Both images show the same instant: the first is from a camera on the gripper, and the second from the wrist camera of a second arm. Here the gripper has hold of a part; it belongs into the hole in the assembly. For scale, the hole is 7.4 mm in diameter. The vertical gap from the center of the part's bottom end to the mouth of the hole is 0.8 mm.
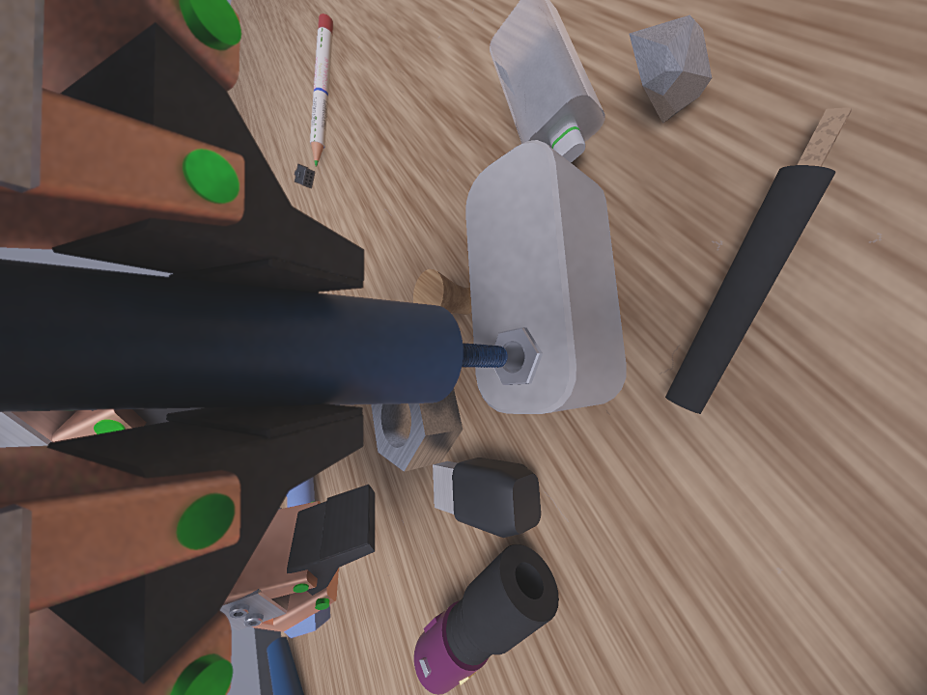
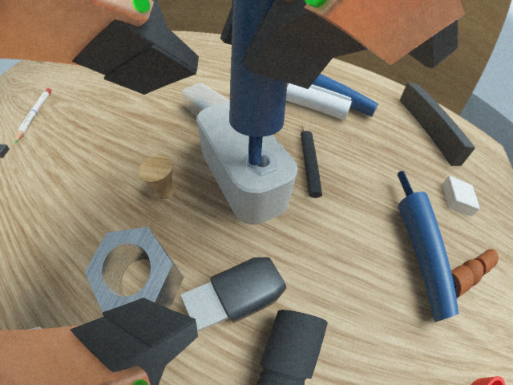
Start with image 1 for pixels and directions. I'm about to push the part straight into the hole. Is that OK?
Not yet. Move the part 0.36 cm to the near side. Then guide it straight in.
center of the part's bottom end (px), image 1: (499, 356)
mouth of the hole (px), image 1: (512, 356)
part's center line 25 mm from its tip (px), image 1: (424, 353)
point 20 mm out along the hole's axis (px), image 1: (455, 355)
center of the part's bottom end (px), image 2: (254, 161)
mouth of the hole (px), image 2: (261, 160)
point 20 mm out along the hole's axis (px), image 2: (264, 126)
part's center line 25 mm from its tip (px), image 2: (256, 116)
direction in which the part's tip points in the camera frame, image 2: [-0.04, 0.60, 0.80]
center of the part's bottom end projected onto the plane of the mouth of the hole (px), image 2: (254, 162)
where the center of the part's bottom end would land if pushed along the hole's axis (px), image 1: (501, 356)
